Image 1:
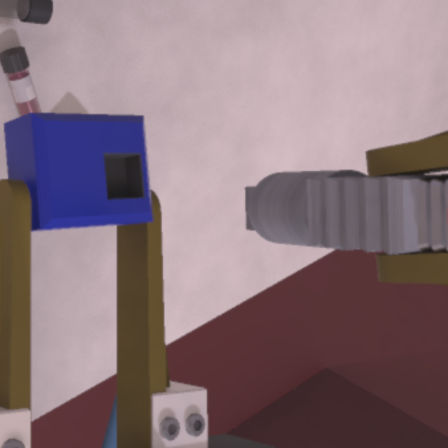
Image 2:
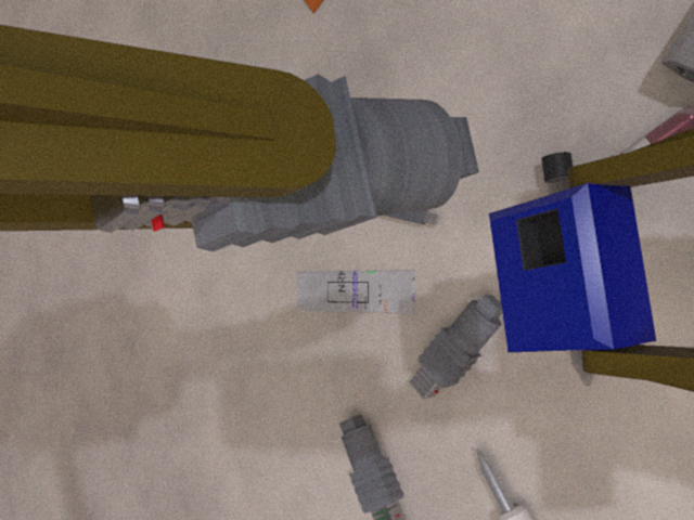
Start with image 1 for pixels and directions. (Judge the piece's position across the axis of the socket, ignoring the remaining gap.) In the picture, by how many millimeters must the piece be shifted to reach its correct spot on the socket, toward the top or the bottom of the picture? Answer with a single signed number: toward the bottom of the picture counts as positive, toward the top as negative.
-11.5 mm

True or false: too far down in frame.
True

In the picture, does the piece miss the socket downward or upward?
It misses downward in the picture.

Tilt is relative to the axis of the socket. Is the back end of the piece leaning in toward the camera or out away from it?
toward

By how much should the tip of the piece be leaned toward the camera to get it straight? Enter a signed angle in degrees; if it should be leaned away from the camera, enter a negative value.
7.8°

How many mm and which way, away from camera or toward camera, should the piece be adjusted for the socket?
12.1 mm toward the camera.

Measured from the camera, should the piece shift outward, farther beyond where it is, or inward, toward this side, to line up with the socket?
Inward

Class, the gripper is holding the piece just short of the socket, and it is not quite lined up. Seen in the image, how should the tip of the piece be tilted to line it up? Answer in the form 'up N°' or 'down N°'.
down 4.8°

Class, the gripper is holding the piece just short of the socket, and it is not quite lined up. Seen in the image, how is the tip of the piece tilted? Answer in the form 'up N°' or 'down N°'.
up 4.8°
